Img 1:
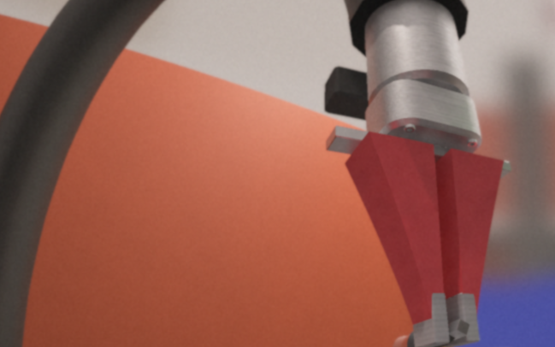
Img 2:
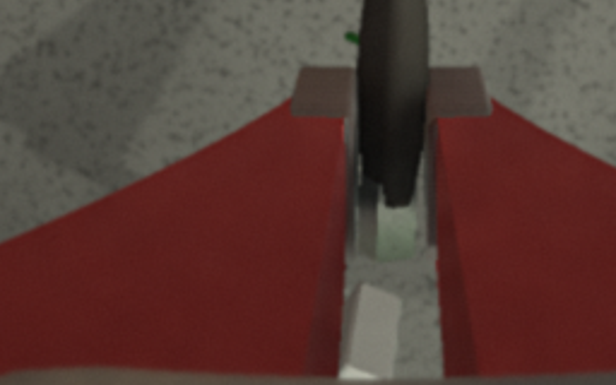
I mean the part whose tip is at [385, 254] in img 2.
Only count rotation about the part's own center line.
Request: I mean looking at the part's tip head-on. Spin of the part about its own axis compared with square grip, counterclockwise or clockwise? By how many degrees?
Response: Clockwise, 27.6 degrees
